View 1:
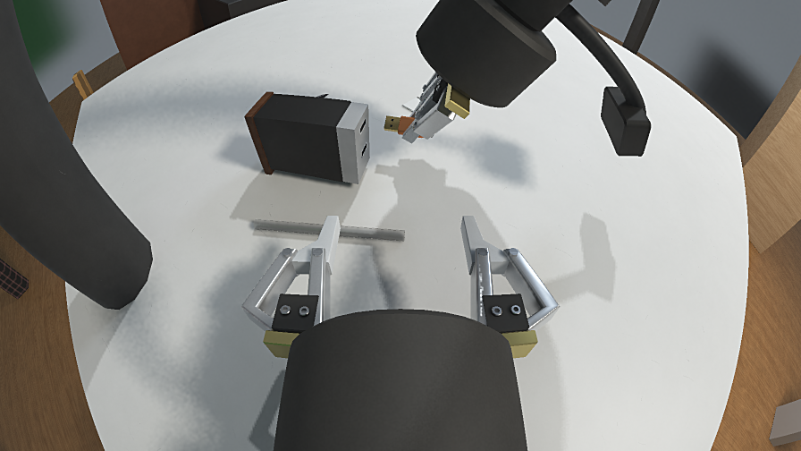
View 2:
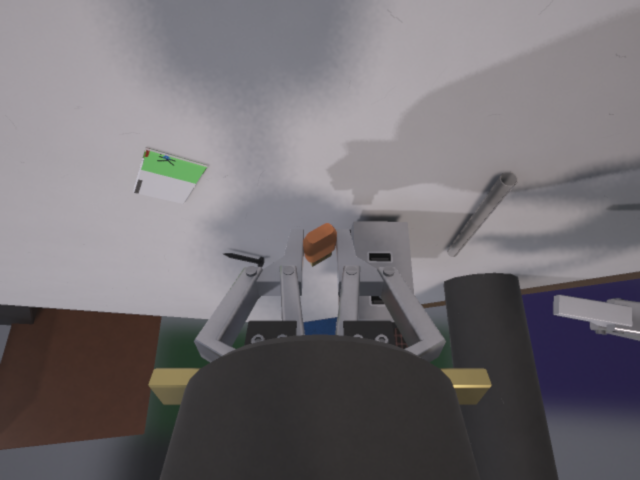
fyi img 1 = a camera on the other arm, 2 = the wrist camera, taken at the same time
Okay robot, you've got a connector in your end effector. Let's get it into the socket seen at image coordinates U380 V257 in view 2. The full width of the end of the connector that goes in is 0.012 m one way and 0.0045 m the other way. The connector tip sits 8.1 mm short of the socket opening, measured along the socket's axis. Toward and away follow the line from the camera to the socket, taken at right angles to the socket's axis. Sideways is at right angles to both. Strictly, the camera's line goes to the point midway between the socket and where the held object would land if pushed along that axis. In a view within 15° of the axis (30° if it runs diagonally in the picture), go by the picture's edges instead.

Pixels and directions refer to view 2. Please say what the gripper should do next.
Twist the connector 31° clockwise, as seen from its tail end. Shift the connector 29.5 mm right and 16.5 mm away from the camera. Then slide it straight in.
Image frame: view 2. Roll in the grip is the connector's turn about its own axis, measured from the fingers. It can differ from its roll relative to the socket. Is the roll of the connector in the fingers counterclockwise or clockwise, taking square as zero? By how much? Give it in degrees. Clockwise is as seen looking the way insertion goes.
Counterclockwise, 31°
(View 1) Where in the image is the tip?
(385, 122)
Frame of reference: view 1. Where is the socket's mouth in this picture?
(364, 150)
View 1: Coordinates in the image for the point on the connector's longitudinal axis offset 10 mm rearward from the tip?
(397, 124)
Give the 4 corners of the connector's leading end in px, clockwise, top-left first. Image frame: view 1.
(386, 115), (386, 117), (384, 130), (383, 128)
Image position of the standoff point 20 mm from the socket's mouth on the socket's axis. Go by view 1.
(389, 154)
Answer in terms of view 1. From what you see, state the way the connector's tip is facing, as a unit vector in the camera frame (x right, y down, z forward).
[-0.98, -0.18, 0.06]
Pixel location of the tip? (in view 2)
(320, 258)
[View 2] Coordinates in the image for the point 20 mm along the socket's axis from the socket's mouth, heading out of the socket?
(388, 245)
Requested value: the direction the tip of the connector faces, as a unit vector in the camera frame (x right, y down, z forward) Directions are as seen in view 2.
[0.00, 0.33, 0.94]
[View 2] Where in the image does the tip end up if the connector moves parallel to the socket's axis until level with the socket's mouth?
(319, 262)
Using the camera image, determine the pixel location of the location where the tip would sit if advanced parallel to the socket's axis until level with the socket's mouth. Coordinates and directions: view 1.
(375, 121)
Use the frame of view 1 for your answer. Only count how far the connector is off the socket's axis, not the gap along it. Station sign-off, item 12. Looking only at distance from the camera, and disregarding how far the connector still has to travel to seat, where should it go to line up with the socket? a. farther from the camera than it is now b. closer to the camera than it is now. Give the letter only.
b
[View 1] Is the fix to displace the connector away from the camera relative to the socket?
No
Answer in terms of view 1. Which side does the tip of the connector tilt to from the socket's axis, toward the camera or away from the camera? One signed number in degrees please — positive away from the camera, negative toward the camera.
-2
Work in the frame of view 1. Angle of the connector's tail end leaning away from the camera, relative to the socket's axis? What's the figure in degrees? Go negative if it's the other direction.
2
